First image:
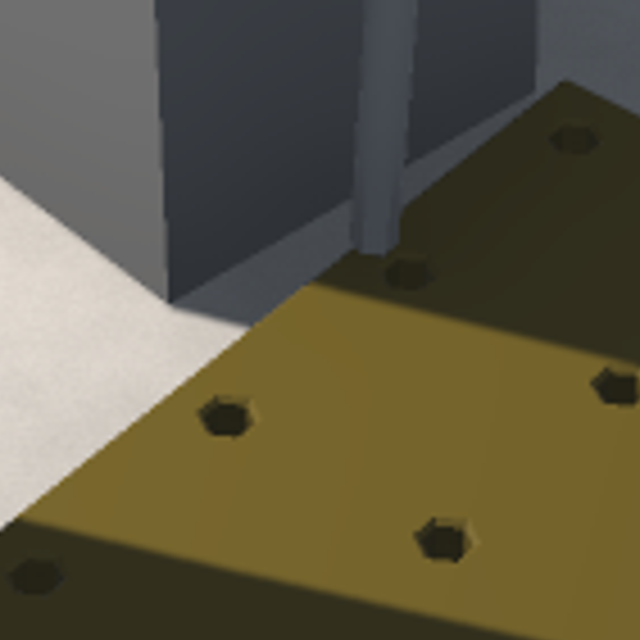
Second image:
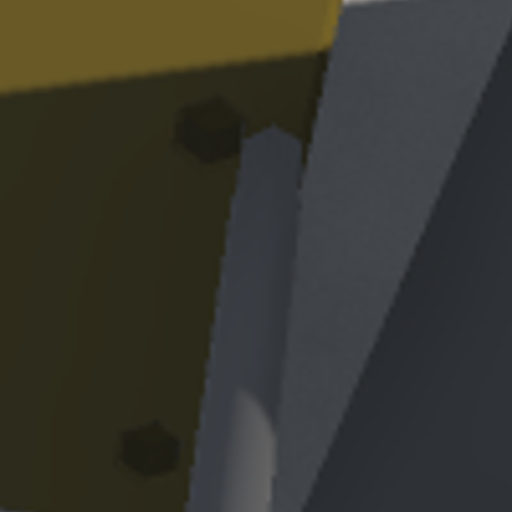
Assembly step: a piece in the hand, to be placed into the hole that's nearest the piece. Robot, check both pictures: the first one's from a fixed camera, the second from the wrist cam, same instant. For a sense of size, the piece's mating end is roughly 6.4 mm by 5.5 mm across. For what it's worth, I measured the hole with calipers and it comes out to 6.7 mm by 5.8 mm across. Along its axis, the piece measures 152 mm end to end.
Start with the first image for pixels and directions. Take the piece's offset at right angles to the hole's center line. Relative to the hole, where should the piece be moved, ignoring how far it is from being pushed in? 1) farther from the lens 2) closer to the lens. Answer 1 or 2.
2

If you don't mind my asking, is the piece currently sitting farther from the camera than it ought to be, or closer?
farther

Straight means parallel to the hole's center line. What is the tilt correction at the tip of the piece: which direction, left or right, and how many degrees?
Right, 3°

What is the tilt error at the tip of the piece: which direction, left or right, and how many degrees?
Left, 3°

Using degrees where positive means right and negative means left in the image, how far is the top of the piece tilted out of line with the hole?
3°

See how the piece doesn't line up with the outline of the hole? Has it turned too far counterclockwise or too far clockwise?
counterclockwise

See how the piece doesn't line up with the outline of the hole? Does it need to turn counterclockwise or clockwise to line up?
clockwise

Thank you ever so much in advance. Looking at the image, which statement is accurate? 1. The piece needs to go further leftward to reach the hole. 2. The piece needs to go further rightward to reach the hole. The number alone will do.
2
